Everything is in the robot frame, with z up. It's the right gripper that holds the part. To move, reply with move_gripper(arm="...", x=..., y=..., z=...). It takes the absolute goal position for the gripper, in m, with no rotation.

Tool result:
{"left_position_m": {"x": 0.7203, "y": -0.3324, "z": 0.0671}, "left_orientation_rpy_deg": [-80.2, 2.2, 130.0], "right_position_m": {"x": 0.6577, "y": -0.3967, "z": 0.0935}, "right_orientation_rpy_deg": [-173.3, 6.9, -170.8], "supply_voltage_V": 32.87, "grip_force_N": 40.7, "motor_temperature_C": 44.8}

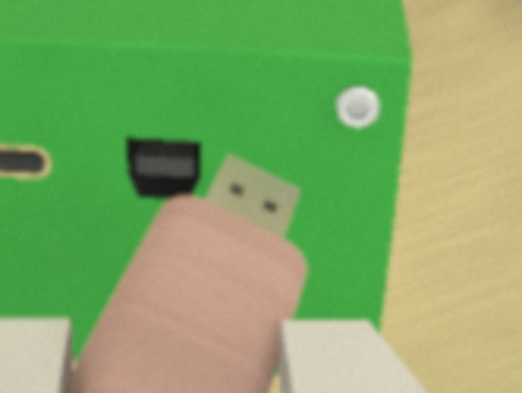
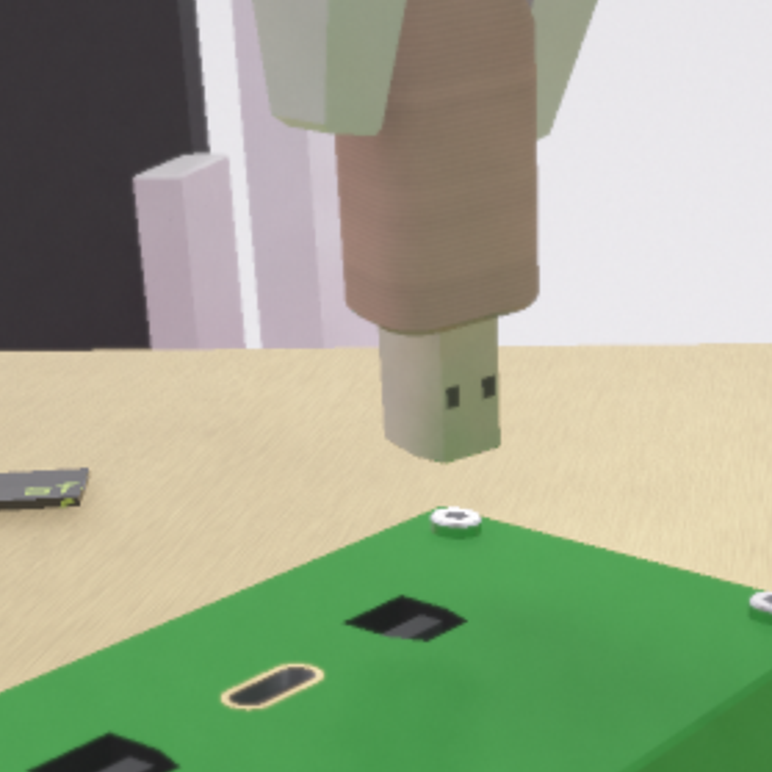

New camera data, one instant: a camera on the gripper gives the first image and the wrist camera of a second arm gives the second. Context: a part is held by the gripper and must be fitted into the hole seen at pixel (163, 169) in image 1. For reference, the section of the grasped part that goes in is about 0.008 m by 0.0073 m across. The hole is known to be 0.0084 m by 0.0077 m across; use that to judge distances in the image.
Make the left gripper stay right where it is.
move_gripper(arm="left", x=0.7203, y=-0.3324, z=0.0671)
